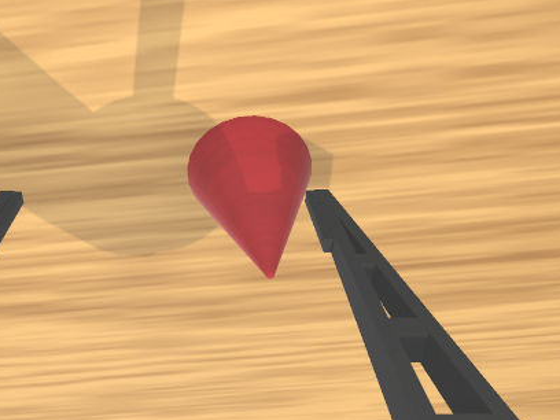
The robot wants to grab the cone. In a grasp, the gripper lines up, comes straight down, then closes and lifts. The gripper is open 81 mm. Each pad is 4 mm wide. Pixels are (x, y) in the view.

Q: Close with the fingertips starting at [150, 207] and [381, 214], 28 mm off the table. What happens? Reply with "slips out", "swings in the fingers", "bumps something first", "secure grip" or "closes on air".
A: secure grip
